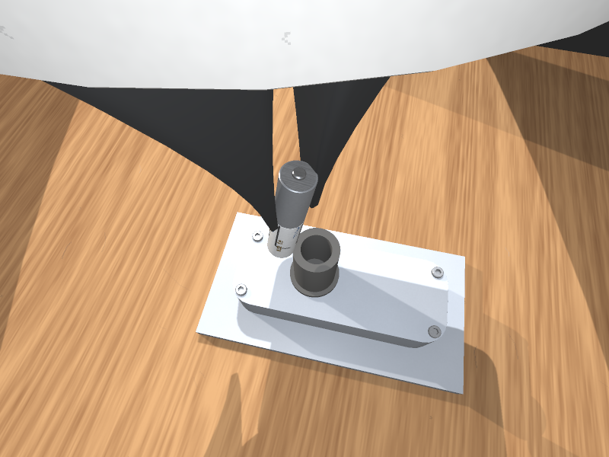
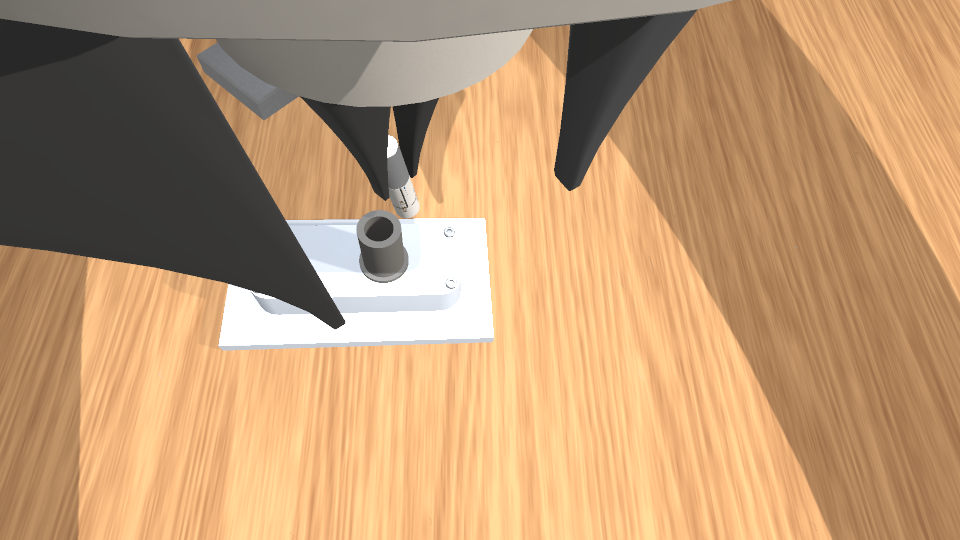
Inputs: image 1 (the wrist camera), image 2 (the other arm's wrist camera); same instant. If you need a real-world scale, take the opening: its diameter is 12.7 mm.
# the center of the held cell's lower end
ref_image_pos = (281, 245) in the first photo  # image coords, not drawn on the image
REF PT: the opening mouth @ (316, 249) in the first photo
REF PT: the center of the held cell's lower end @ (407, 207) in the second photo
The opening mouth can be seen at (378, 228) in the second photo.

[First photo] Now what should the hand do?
Swing the held cell's top 9° to the left, pivoting on its leading end. Move the held cell 13.5 mm to the right and 1.6 mm away from the viewer. Then push it straight in.
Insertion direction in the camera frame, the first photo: [0.00, 0.44, 0.90]
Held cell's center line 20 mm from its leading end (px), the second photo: (397, 182)
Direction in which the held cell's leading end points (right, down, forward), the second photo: [0.08, 0.39, 0.92]
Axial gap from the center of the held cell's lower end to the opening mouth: 8.7 mm
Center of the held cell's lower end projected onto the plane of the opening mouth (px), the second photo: (408, 218)
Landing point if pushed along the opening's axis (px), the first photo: (282, 254)
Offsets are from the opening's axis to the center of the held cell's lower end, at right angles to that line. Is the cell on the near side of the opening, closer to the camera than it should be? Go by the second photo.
No
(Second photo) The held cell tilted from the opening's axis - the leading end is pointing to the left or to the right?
Right
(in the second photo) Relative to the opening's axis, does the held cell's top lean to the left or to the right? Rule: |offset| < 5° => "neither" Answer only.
Left
